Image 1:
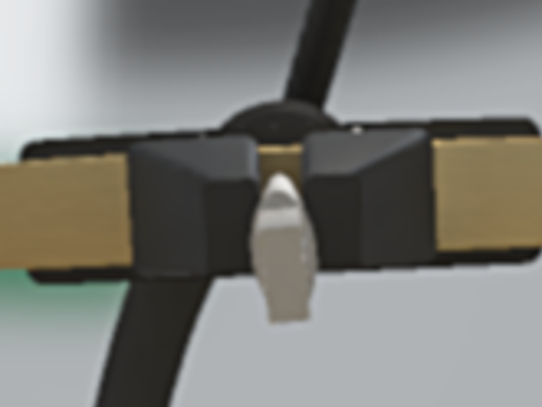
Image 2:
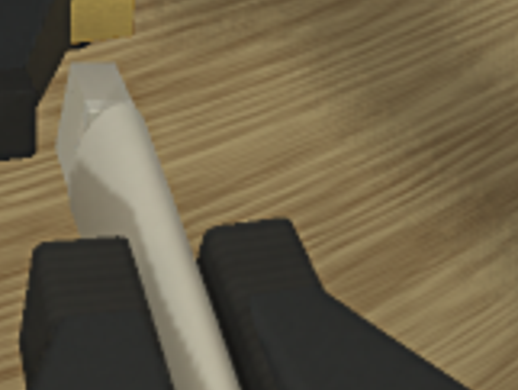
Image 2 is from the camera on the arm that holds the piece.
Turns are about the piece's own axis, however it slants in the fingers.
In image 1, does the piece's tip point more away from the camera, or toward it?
toward
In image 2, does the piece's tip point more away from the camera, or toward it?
away
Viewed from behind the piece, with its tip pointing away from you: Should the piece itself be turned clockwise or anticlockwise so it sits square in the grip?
anticlockwise
